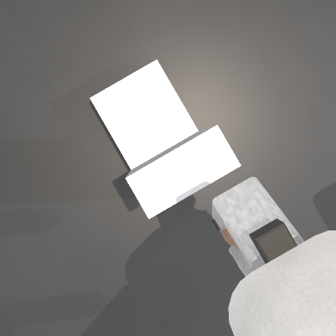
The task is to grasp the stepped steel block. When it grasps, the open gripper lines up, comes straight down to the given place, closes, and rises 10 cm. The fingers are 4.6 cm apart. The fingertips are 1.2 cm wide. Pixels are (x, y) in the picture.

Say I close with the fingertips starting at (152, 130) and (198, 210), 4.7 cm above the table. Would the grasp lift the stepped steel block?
Yes.
